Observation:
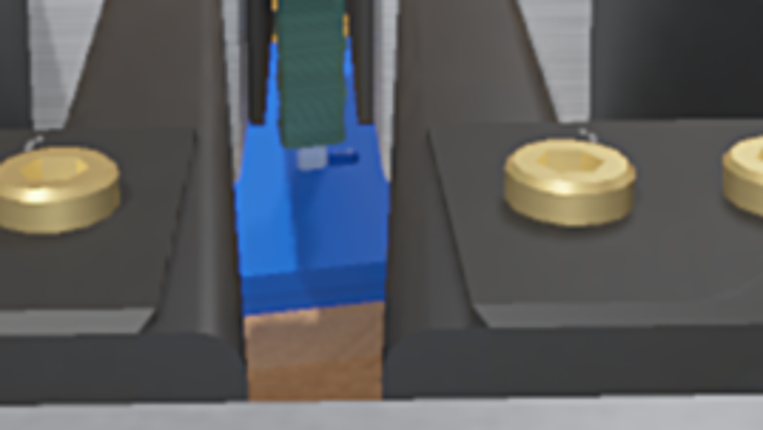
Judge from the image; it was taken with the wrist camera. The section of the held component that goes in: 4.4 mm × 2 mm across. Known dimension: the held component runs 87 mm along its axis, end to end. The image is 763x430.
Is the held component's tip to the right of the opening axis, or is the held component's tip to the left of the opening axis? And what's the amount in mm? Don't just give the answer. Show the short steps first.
Leading end at (311, 163), opening at (342, 158)
Gap along the axis ≈ 0.1 mm
Pushed straight in, it lands at (311, 163)
Its miss has a component of 30.4 px left
Scale that way ≈ 7.42 px/mm
Offset = 30.4 / 7.42 = 4.1 mm
So: left, 4.1 mm

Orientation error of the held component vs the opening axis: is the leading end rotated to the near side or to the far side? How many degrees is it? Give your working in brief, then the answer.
If it were straight, the held component would be seen about 43° from end-on
It's seen about 43° from end-on
Its back end leans 43 - 43 = 0°
So: 0°

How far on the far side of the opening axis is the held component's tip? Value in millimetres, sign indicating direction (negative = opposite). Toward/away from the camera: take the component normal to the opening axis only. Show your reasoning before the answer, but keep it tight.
Leading end at (311, 163), opening at (342, 158)
Gap along the axis ≈ 0.1 mm
Pushed straight in, it lands at (311, 163)
Its miss has a component of 5.5 px to the near side
Scale that way ≈ 5.61 px/mm
Offset = 5.5 / 5.61 = 1.0 mm
So: -1.0

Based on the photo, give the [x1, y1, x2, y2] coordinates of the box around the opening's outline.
[324, 150, 359, 165]

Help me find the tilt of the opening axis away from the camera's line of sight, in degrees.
43°

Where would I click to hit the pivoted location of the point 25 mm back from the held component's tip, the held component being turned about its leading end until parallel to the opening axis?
(310, 23)
